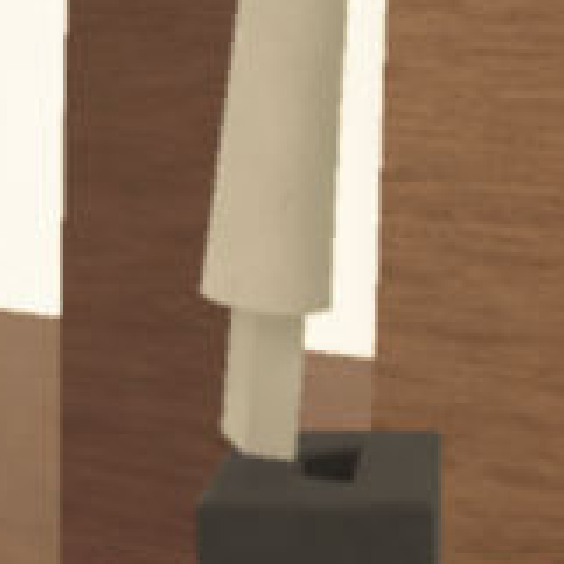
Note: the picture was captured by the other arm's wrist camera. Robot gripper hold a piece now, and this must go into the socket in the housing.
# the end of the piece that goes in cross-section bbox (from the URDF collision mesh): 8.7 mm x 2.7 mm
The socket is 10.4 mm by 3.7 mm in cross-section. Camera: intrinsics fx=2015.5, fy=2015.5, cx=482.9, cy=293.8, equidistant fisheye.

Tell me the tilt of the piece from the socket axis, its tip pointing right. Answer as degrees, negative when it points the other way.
-5.8
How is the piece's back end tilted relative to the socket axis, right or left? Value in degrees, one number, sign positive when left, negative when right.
-5.8
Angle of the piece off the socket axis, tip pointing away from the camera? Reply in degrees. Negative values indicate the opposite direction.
0.7
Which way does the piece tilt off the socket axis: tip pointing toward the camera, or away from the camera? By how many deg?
Away, 0.7 degrees
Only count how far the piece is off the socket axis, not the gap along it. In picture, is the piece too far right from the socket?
No
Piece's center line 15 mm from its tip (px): (274, 204)
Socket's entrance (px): (327, 463)
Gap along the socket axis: 2.3 mm
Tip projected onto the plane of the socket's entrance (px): (254, 479)
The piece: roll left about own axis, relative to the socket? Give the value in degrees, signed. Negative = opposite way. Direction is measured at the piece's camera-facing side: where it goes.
-21.3
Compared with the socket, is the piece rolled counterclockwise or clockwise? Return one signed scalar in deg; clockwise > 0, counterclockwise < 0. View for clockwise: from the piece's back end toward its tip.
-21.3
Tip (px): (254, 443)
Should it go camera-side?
No.
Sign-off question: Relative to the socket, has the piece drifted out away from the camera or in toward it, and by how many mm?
In toward the camera, 4.3 mm
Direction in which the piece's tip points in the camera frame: [-0.10, 0.99, 0.14]
